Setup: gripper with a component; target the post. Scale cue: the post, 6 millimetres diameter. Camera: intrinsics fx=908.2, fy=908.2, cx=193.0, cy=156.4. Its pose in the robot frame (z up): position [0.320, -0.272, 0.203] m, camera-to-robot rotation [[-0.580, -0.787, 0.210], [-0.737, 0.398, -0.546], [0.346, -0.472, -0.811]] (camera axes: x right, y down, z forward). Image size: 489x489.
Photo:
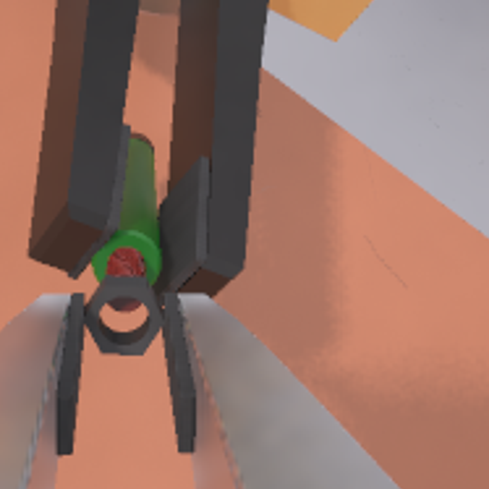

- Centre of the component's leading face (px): x=123, y=308
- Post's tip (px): x=124, y=293
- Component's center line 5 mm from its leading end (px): x=124, y=320
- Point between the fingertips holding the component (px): x=123, y=314
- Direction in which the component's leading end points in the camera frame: [-0.08, -0.17, 0.98]
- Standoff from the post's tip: 0.03 cm
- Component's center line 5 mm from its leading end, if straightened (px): x=123, y=320
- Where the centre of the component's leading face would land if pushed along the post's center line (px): x=123, y=307
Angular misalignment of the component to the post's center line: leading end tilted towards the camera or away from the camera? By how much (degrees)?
0 degrees
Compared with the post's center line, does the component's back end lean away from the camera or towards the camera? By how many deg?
0 degrees
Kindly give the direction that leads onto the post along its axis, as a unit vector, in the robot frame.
[0.37, -0.57, -0.74]
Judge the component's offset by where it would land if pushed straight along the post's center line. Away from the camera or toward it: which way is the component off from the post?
away
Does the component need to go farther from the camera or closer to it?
Closer to the camera, by 2.1 mm.
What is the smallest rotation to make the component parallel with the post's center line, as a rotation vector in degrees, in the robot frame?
[-1, 0, -1]
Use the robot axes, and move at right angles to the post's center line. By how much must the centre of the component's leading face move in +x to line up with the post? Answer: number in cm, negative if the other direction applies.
+0.15
